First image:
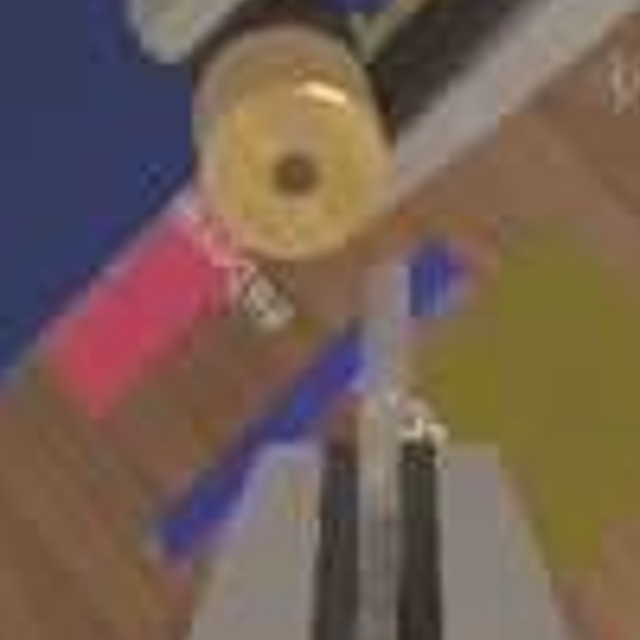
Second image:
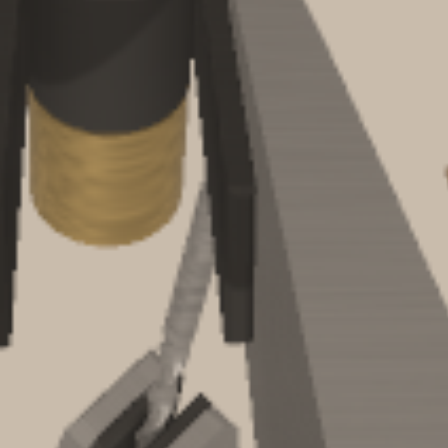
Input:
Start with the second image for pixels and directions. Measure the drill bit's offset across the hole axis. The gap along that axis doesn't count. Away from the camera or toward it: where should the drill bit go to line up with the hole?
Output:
Toward it
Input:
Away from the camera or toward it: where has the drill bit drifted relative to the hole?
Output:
Away from it
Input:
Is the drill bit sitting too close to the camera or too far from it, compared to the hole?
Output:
Too far
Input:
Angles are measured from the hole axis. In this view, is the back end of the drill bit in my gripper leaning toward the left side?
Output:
Yes
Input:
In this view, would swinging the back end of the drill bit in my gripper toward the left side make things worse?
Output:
Yes
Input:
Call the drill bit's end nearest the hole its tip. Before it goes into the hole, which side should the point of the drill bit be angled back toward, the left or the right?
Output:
It should be angled back toward the left.
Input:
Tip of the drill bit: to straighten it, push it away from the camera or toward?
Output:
Away
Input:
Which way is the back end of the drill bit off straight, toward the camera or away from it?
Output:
Away from the camera, by 2°.
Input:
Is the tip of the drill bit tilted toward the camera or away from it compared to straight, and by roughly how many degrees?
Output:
Toward the camera, 2°
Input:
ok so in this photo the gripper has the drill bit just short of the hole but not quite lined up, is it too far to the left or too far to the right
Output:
too far to the right
